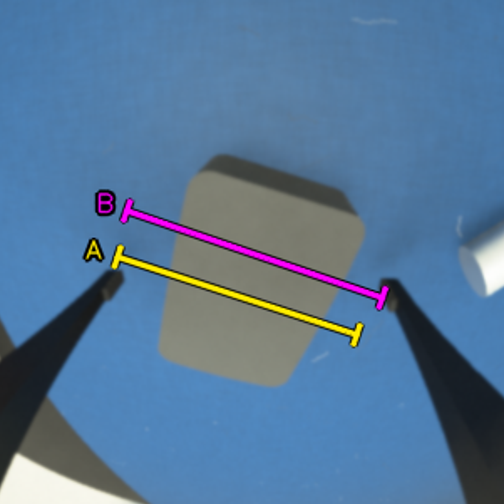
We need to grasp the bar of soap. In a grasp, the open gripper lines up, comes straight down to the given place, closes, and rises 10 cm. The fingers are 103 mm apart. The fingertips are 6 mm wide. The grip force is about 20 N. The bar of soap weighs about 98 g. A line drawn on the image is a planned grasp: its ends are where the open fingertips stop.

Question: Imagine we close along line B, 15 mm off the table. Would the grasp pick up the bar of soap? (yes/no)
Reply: yes
